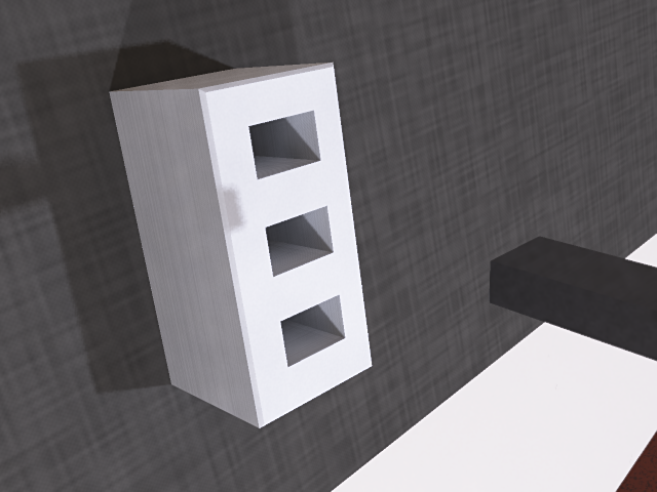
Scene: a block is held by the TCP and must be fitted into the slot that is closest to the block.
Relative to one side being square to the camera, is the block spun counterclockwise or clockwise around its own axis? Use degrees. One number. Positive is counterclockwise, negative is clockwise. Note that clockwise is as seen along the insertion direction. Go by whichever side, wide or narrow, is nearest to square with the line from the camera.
28
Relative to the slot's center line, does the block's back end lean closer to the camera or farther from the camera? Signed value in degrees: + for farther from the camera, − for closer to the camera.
3
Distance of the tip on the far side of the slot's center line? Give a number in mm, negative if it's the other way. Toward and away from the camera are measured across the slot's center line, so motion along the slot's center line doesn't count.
7.0
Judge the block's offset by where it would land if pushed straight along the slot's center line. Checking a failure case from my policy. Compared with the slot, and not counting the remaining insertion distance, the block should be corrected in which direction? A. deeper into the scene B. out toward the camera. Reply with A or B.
B
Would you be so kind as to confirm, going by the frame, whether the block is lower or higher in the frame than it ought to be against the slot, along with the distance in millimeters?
Higher, 3.1 mm
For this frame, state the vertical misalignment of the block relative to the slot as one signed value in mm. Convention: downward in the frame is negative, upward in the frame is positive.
+3.1 mm
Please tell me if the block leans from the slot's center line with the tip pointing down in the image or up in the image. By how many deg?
up, 6°
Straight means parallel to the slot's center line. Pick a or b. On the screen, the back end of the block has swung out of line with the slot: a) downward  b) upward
a
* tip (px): [512, 268]
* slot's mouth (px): [300, 240]
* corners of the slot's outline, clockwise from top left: [265, 227], [327, 205], [333, 252], [273, 277]
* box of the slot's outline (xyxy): [265, 205, 333, 277]
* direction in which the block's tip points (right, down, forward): [-0.69, -0.24, 0.69]
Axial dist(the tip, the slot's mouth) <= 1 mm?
no
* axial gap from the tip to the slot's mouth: 70.5 mm
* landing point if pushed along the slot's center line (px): [319, 233]
